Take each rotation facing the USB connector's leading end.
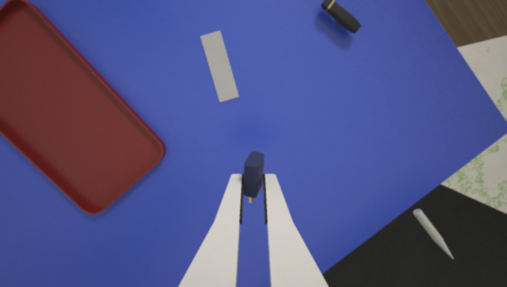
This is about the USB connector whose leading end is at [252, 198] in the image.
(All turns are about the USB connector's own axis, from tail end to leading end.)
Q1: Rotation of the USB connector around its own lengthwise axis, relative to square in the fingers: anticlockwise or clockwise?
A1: anticlockwise
